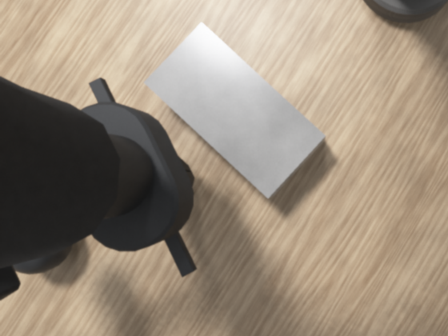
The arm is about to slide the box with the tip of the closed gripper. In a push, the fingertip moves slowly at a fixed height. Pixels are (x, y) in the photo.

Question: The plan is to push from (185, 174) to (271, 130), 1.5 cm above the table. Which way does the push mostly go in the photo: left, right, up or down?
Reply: right

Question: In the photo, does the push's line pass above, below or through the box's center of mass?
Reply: Below it

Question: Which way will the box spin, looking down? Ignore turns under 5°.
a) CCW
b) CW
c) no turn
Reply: a
